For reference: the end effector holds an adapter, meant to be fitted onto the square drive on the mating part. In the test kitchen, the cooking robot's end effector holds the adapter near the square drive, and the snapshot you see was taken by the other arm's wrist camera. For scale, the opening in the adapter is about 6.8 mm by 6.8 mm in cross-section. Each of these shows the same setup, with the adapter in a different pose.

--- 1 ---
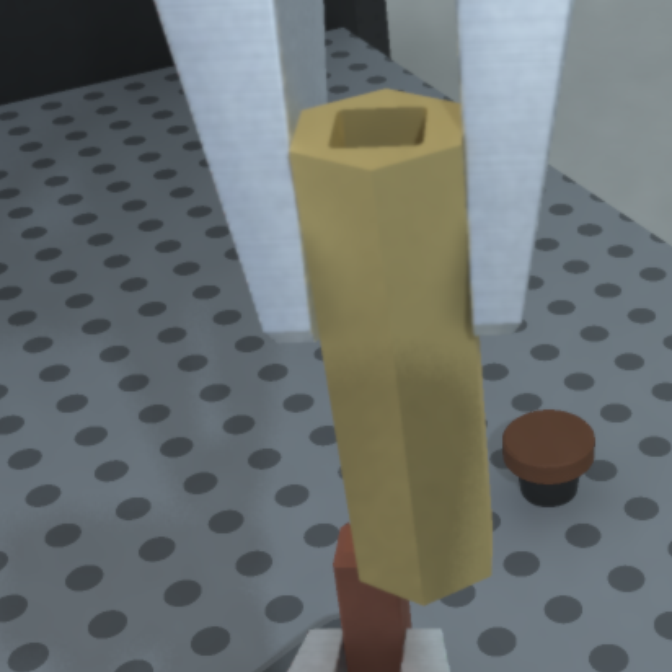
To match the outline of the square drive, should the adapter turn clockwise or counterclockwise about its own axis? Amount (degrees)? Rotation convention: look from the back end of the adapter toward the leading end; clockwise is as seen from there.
clockwise, 1°
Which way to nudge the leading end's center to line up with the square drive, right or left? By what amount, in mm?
left, 6 mm
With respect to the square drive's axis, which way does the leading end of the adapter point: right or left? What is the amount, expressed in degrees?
right, 2°
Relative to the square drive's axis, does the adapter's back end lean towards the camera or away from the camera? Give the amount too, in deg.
towards, 3°
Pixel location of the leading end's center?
(427, 553)
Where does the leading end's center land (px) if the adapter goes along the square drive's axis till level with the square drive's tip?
(429, 579)

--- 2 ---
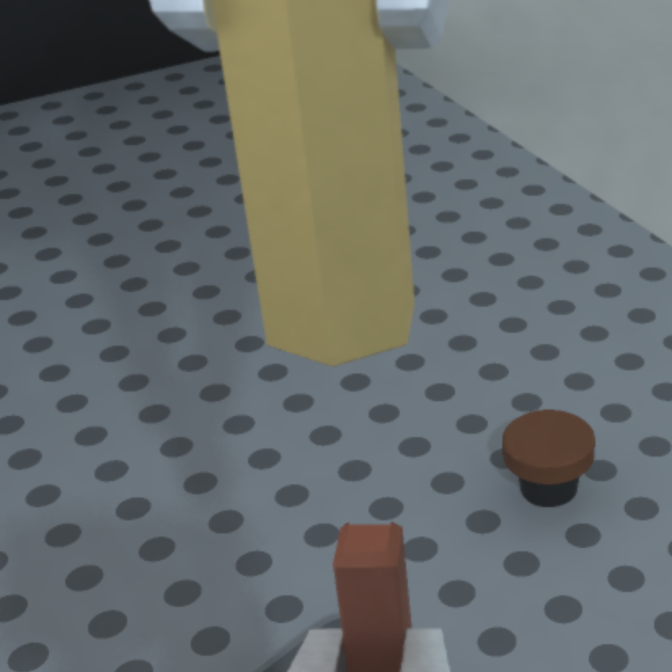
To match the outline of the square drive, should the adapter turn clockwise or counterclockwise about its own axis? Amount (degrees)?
0°
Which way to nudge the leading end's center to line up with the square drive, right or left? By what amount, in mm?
0 mm
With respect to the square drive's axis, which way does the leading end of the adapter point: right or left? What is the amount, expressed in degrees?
0°
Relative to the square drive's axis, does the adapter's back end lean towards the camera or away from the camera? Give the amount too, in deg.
0°
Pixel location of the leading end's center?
(342, 326)
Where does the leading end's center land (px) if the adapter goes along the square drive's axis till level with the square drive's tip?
(367, 537)

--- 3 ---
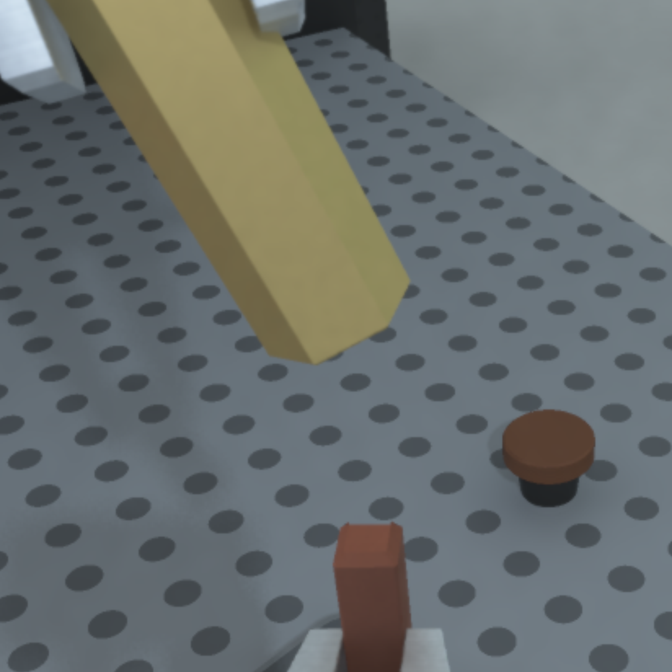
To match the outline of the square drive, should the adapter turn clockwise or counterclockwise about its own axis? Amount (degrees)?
counterclockwise, 12°
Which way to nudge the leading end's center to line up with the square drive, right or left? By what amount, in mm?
0 mm
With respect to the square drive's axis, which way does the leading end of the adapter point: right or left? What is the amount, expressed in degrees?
right, 21°
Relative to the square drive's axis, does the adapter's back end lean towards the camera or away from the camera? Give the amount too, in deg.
away, 4°
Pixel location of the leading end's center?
(341, 321)
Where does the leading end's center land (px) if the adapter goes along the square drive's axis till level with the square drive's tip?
(366, 538)

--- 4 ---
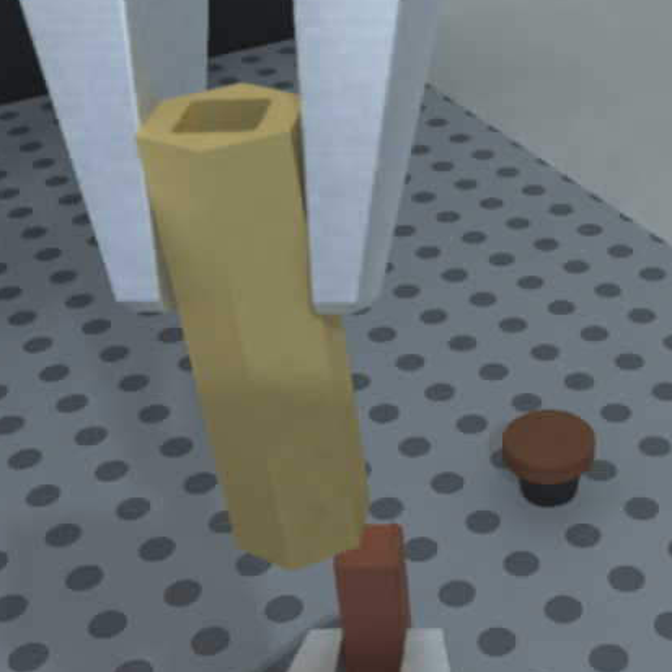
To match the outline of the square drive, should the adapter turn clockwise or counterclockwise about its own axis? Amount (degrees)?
counterclockwise, 2°
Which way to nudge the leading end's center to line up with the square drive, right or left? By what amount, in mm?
right, 6 mm
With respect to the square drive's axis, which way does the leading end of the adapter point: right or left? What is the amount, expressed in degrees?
right, 2°
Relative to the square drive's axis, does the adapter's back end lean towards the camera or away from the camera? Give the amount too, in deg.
towards, 1°
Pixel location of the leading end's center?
(305, 525)
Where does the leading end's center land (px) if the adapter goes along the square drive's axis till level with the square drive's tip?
(306, 534)

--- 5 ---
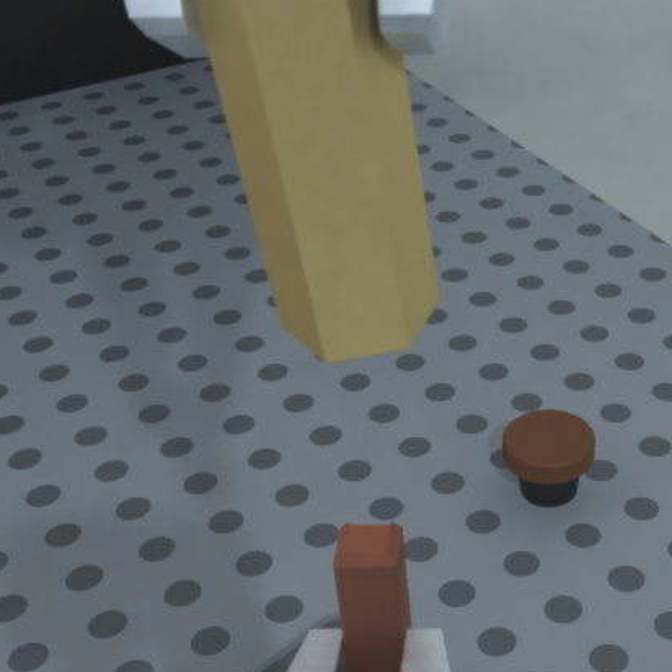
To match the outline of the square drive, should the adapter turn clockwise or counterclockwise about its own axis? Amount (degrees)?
counterclockwise, 19°
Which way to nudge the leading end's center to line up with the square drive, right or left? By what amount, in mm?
left, 2 mm
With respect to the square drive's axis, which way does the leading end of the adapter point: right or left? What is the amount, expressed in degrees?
right, 5°
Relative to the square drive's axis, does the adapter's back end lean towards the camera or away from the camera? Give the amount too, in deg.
towards, 7°
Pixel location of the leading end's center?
(361, 316)
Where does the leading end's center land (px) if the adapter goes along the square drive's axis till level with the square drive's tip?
(385, 538)

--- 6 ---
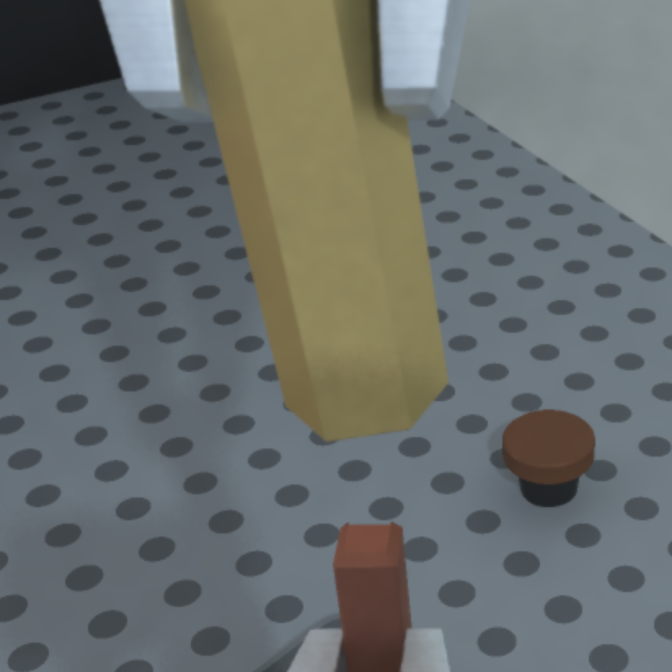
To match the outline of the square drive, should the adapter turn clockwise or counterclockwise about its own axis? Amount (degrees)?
counterclockwise, 23°
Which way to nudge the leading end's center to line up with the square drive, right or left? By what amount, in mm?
left, 1 mm
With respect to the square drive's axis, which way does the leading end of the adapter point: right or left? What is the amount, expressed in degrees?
right, 5°
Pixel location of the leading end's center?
(367, 397)
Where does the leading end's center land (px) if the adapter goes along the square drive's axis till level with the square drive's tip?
(387, 580)

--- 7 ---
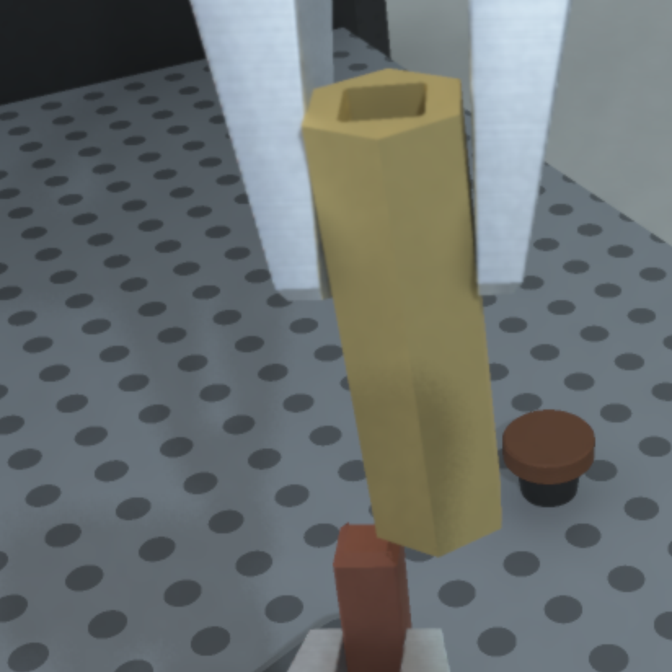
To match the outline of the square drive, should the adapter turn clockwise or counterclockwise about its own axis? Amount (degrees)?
clockwise, 2°
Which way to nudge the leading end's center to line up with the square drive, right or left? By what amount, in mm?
left, 7 mm
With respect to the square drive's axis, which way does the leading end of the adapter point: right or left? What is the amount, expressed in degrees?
right, 3°
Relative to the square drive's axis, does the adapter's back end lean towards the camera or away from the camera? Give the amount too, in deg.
towards, 2°
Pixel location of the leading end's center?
(440, 511)
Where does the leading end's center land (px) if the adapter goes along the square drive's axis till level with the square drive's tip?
(441, 528)
